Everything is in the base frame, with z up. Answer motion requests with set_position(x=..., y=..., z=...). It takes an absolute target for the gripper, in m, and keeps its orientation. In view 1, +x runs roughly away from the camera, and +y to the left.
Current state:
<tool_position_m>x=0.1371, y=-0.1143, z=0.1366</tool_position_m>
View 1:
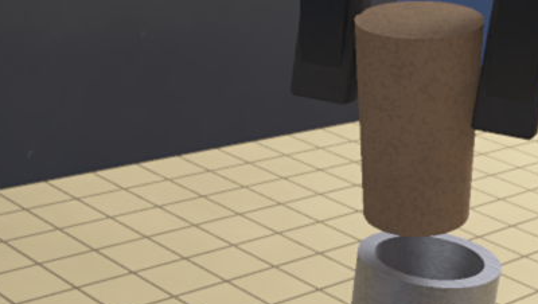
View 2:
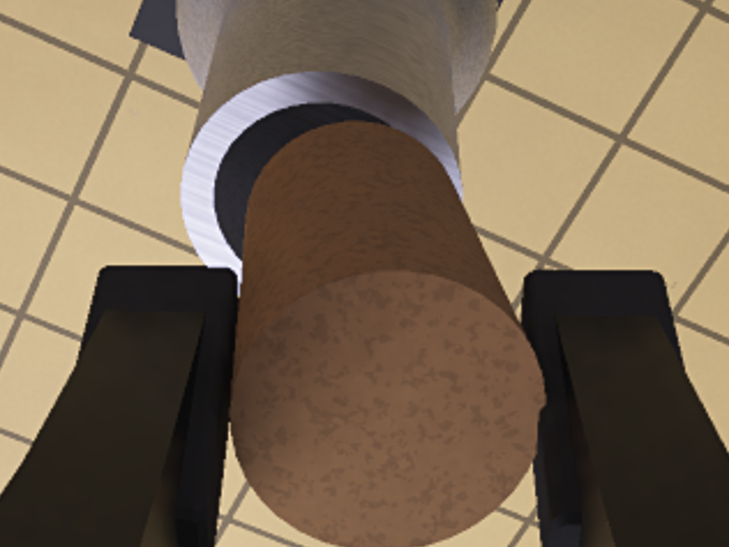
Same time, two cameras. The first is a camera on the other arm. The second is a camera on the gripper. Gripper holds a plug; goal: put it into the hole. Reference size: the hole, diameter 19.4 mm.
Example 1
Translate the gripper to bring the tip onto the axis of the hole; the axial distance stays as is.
set_position(x=0.1388, y=-0.1177, z=0.1366)
